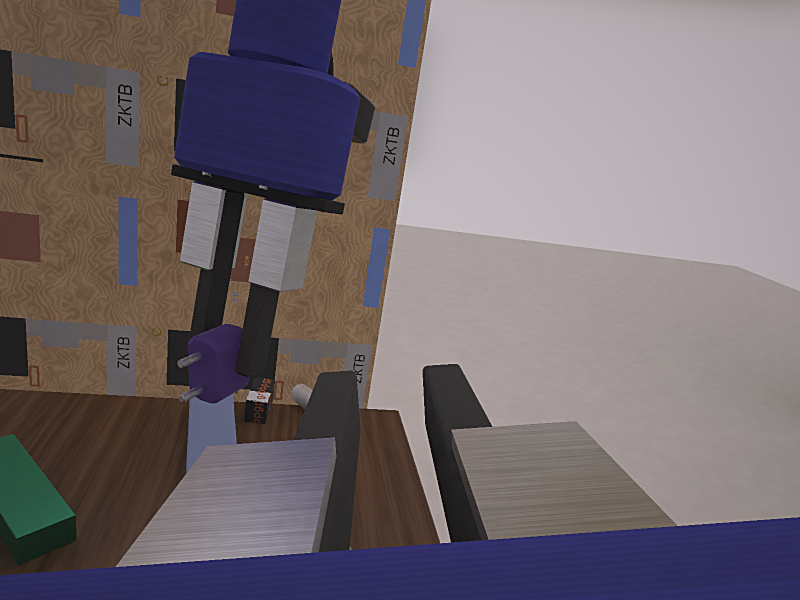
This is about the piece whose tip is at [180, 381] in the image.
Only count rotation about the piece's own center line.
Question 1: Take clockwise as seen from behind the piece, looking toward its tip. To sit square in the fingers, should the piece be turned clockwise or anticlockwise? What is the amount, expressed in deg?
Anticlockwise, 5°
